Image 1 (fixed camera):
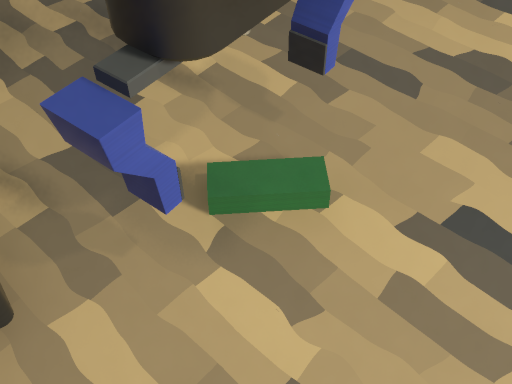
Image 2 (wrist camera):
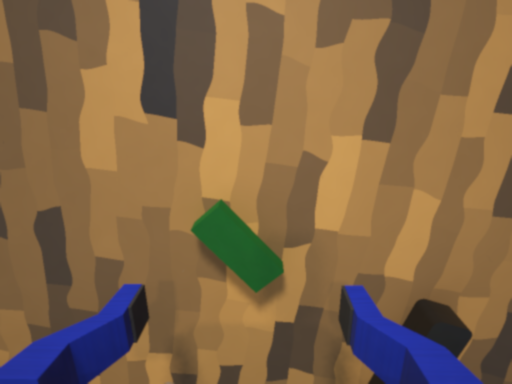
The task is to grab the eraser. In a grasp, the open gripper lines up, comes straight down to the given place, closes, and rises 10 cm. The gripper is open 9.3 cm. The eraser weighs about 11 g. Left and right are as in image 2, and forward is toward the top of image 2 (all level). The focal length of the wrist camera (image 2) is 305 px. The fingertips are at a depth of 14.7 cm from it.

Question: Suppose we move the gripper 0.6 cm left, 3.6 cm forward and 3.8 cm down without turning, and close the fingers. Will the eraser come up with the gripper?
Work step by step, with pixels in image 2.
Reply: Open fingertips: (154, 203) and (318, 203)
Their height above the table: 0.4 cm
Way in: clear.
The fingers overlap it by 0.8 cm from their tips.
They only catch its edge, so the first finger pushes it aside.
Answer: No.
